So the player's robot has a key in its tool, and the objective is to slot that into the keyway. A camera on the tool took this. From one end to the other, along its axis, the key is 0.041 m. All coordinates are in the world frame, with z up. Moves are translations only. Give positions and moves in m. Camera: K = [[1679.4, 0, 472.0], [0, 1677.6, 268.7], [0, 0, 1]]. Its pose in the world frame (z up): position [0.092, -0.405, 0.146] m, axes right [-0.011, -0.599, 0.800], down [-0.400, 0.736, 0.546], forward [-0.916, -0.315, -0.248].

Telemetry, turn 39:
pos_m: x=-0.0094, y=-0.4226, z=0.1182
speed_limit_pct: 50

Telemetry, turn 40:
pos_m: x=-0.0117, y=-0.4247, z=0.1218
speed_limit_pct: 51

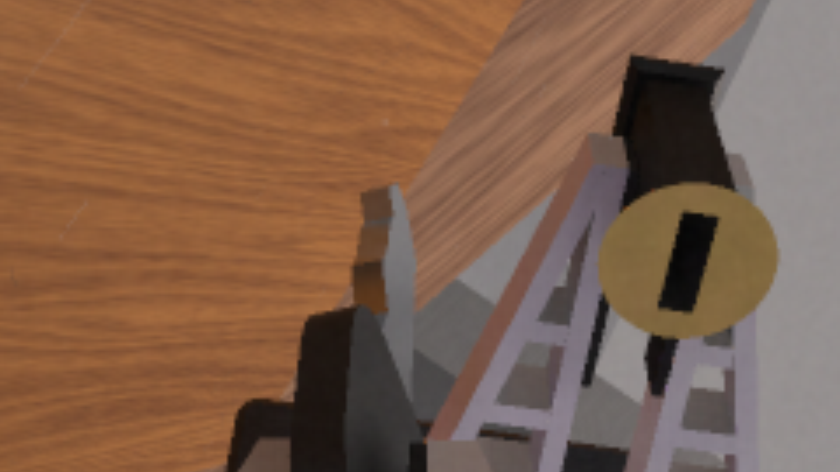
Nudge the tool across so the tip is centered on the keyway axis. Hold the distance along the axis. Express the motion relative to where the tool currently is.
x=-0.0057, y=-0.0112, z=0.0214
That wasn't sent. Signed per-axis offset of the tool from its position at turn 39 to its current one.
x=-0.0023, y=-0.0021, z=0.0036
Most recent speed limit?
51%
